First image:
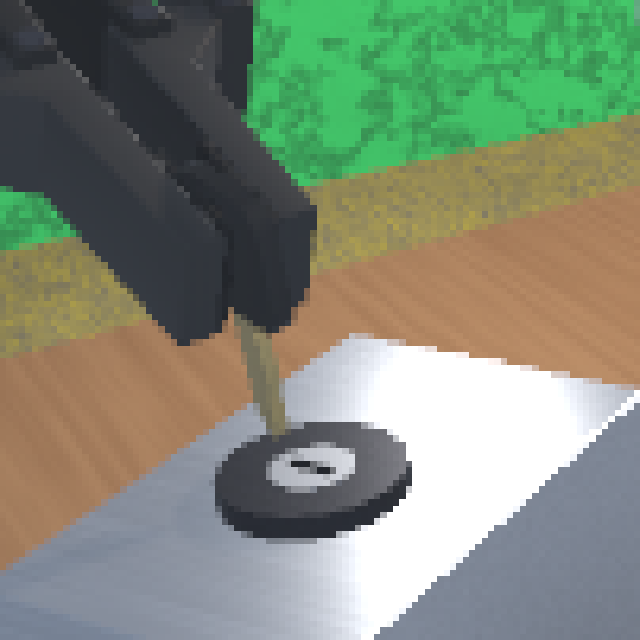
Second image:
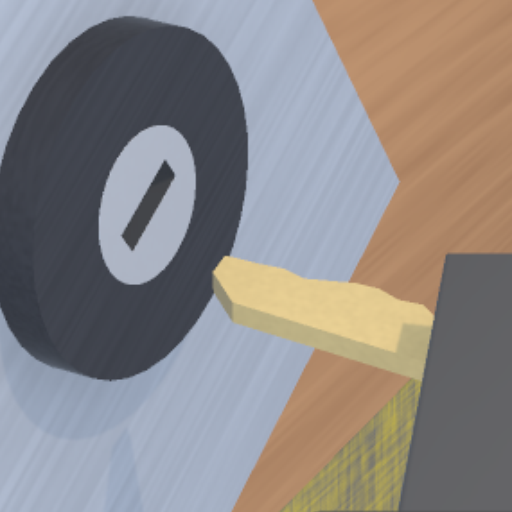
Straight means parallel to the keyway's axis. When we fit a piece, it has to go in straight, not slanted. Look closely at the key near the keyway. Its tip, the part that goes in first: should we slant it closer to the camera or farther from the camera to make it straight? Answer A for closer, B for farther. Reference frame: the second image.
B

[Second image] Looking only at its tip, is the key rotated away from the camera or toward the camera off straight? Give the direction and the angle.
Toward the camera, 11°

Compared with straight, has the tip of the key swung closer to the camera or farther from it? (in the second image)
closer

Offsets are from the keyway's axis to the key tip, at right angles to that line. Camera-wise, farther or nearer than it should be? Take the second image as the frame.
Farther

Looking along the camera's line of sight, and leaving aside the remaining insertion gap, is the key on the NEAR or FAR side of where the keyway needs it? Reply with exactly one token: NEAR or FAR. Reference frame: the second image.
FAR

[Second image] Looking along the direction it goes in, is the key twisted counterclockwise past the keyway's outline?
No.

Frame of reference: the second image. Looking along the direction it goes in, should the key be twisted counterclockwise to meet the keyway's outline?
Yes.

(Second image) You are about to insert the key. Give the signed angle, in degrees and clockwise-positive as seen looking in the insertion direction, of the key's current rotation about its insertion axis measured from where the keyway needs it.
+21°

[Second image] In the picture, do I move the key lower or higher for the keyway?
Move it higher in the picture.

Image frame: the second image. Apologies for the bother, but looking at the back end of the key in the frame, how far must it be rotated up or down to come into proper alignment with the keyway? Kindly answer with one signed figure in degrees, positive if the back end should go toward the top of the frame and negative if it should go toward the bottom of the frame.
+3°

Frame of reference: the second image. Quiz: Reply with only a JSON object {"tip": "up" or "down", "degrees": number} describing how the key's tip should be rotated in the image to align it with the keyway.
{"tip": "down", "degrees": 3}

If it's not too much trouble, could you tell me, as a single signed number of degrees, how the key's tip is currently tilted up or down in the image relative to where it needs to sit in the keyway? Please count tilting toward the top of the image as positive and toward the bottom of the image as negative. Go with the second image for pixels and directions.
+3°
